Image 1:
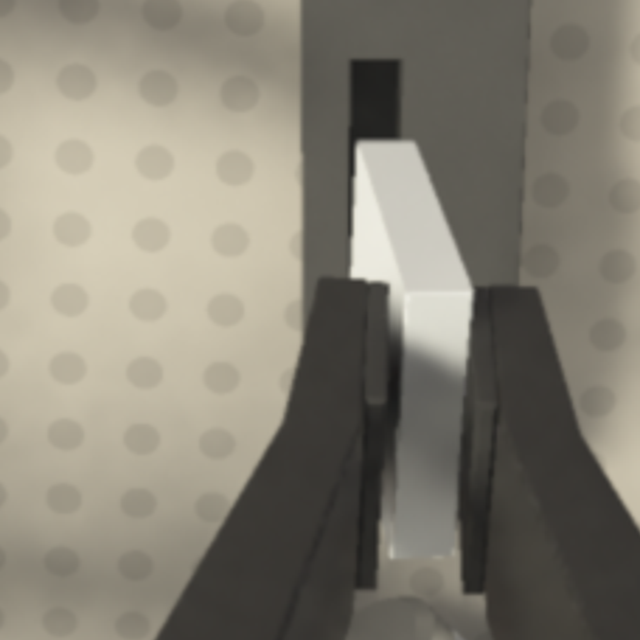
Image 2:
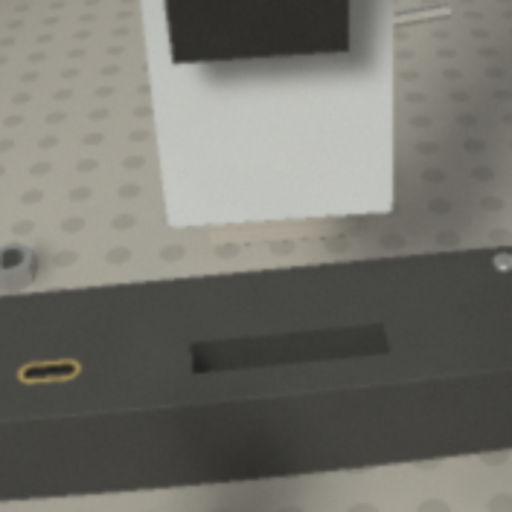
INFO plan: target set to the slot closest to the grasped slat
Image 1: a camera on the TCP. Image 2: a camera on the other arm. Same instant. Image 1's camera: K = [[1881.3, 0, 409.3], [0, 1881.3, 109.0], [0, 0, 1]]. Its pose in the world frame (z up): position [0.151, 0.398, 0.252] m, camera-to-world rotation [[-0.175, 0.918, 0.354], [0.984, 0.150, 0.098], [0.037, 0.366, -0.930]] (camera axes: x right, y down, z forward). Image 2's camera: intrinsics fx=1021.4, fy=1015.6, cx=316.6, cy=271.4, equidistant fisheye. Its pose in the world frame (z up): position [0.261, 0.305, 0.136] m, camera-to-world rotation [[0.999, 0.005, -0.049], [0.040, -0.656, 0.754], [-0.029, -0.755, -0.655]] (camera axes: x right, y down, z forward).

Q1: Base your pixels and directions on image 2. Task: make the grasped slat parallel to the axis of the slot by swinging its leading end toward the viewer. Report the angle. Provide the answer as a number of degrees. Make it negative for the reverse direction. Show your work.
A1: If it were straight, the grasped slat would be seen about 53° from end-on
It's seen about 59° from end-on
Its back end leans 59 - 53 = 6° away from the viewer, so its leading end points toward the viewer
Final answer: -6
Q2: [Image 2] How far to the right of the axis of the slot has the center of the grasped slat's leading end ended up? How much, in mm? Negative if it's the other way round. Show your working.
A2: Leading end at [279, 208], slot at [289, 348]
Gap along the axis ≈ 28.1 mm
Pushed straight in, it lands at [288, 348]
Its miss has a component of 0.9 px to the left
Scale that way ≈ 6.29 px/mm
Offset = 0.9 / 6.29 = 0.1 mm
Final answer: -0.1
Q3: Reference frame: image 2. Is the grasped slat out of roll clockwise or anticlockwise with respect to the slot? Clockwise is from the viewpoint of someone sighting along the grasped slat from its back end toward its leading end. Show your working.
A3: Across its leading end, its midline runs from [169, 216] to [388, 200]
Matched to the slot, that would run from [169, 218] to [388, 198]
So it's rolled about 2° clockwise
Final answer: clockwise
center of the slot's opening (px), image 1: [374, 168]
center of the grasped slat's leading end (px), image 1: [379, 259]
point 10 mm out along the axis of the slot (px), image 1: [376, 199]
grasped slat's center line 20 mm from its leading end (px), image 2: [271, 78]
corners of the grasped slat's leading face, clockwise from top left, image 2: [170, 204], [385, 189], [391, 212], [168, 228]
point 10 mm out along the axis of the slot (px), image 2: [286, 302]
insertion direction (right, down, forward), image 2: [0.03, 0.76, 0.65]
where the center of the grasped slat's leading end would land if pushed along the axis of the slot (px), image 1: [374, 167]
